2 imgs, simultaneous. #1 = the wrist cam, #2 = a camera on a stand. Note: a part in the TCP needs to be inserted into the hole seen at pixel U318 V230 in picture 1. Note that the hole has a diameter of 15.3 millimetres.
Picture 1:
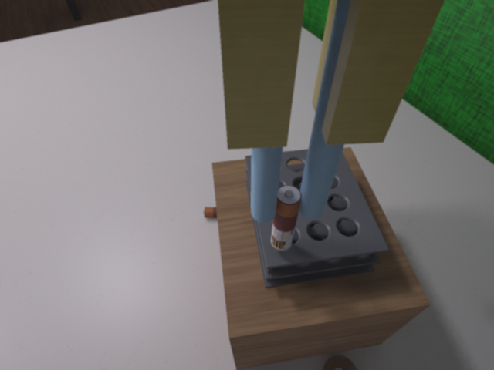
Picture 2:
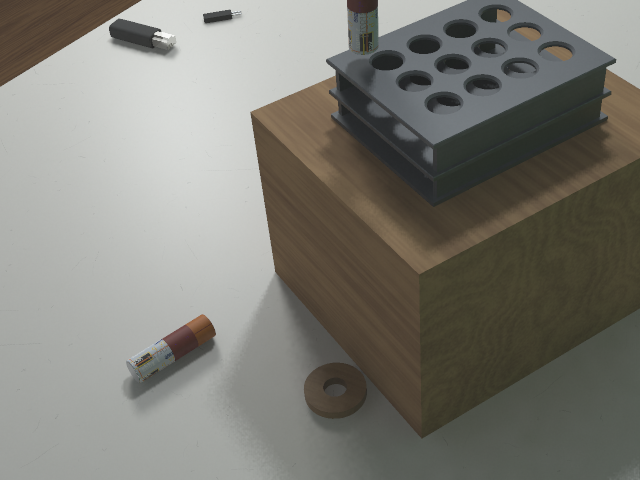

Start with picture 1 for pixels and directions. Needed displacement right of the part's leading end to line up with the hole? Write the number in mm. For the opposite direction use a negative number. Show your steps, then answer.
Lower end at (281, 241), hole at (318, 230)
Gap along the axis ≈ 7.1 mm
Pushed straight in, it lands at (280, 246)
Its miss has a component of 33.2 px left
Scale that way ≈ 1.44 px/mm
Offset = 33.2 / 1.44 = 23.1 mm
=> +23.1
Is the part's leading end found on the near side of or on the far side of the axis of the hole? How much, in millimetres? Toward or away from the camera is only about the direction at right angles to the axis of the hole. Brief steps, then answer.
Picture 1: lower end at (281, 241), hole at (318, 230)
Picture 2: lower end at (363, 47), hole at (414, 80)
Let g be the gap along the axis, d the offset away from picture 1's camera, and s the offset to the right in picture 1
s ≈ -23.0 mm
In picture 1 it looks -14.5 mm out along the axis: 0.55 g + 0.83 d + 0.08 s = -14.5
In picture 2 it looks 16.6 mm out along the axis: 0.82 g + 0.1 d - 0.56 s = 16.6
Solving: g = 7.0 mm, d = -19.9 mm
=> Near side, 19.9 mm
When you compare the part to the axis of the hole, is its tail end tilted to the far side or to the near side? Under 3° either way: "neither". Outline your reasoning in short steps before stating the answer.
If it were straight, the part would be seen about 30° from end-on
It's seen about 31° from end-on
Its tail end leans 31 - 30 = 1° to the far side, so its lower end points to the near side
=> neither
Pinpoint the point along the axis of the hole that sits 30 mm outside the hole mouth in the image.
(325, 206)
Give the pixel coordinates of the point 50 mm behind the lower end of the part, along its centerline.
(288, 194)
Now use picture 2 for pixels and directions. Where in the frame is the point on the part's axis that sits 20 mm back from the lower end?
(362, 9)
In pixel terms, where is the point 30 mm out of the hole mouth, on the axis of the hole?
(413, 24)
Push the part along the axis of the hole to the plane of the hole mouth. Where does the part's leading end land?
(364, 59)
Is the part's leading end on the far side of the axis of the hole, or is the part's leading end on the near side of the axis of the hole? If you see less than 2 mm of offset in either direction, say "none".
Far side
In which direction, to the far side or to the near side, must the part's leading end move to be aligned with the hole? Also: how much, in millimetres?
Near side, 19.7 mm
